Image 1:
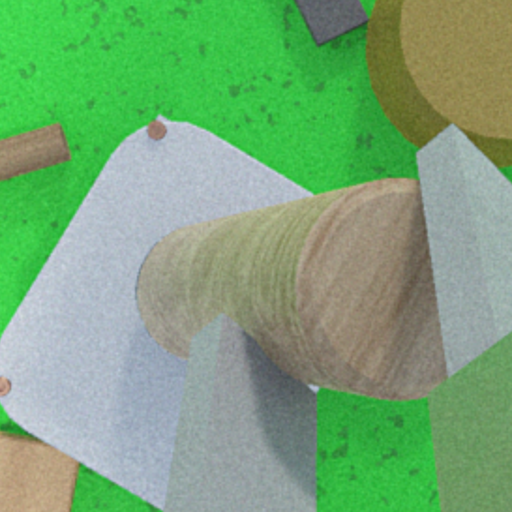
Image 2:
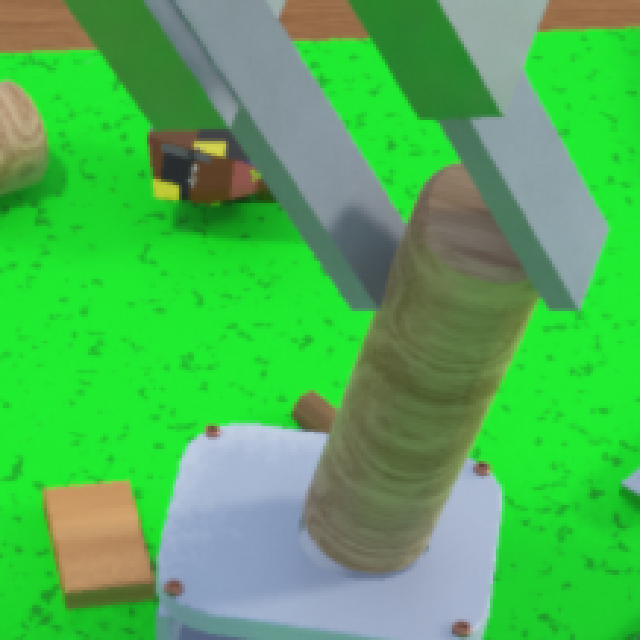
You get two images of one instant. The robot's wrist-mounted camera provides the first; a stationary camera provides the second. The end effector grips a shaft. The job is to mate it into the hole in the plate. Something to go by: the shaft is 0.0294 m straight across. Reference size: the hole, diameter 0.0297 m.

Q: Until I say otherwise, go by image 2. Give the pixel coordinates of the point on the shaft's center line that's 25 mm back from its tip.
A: (390, 461)

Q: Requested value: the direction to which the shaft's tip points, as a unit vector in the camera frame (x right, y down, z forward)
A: [-0.17, 0.52, 0.83]

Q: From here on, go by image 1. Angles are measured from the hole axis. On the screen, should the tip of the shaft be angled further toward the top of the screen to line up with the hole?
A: Yes

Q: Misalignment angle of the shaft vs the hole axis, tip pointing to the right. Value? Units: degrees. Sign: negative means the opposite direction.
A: -15

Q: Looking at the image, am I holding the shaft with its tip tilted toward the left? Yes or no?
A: Yes

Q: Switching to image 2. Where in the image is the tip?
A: (365, 522)

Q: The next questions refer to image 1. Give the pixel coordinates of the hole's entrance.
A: (204, 292)

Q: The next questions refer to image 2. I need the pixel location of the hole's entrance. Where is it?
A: (363, 533)

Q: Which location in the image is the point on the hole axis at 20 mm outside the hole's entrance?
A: (371, 468)

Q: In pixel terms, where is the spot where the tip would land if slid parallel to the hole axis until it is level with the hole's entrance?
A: (364, 533)

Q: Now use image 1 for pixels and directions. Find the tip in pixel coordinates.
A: (204, 292)

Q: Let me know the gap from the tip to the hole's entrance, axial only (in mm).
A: 3.5

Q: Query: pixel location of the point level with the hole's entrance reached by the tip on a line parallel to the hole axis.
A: (205, 292)

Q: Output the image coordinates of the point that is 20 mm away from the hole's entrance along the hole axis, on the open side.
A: (202, 295)

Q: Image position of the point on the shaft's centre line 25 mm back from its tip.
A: (235, 292)
